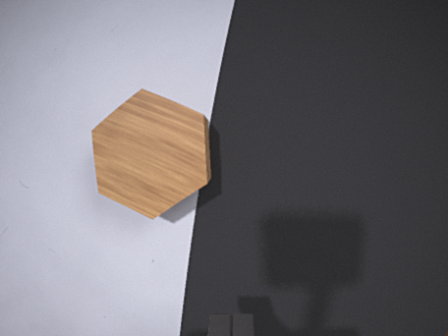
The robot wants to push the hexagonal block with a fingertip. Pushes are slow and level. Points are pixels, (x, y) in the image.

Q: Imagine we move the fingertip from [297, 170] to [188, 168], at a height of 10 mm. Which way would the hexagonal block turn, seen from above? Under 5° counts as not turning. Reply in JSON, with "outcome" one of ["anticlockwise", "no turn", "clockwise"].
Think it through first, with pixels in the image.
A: In the image, it goes mostly left.
The center of mass is at [152, 153].
The push's line passes below the center of mass.
Pushing left, below the center of mass, turns it clockwise.
Answer: {"outcome": "clockwise"}
